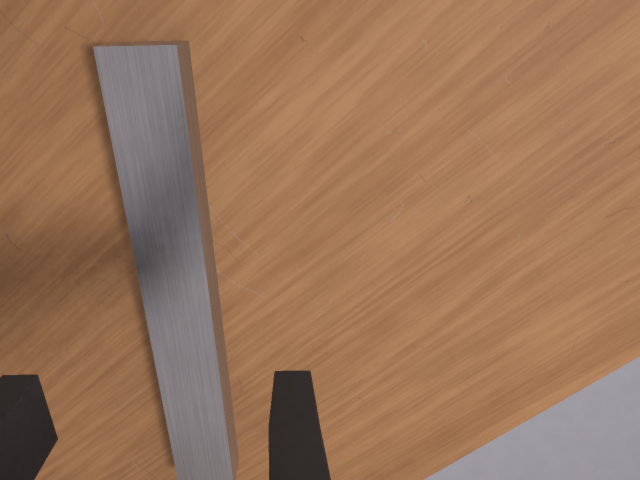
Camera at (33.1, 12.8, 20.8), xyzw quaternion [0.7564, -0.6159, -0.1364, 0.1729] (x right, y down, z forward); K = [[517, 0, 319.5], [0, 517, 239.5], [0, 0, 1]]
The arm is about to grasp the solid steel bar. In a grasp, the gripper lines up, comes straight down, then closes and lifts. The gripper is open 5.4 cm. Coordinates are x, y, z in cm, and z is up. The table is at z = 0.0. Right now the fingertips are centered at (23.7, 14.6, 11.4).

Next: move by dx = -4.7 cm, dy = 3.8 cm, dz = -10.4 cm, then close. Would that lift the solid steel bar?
No.
